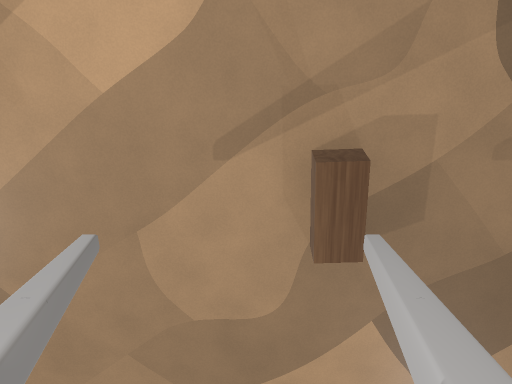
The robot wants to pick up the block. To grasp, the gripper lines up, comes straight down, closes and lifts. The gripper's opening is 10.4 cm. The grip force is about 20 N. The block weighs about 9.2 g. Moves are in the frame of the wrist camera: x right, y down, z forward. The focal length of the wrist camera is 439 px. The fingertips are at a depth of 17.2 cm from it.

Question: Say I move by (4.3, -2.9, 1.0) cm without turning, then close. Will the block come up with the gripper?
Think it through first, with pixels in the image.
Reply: Open fingertips: (210, 168) and (461, 168)
Their height above the table: 0.7 cm
Way in: clear.
The fingers overlap it by 0.8 cm from their tips.
Width at the pads: 2.1 cm
Once gripped, the pads press on it head-on.
Weight: about 9.2 g
Center of mass: (337, 206), 1.7 cm horizontally from the middle of where it's gripped
The pads can hold that.
Answer: Yes.
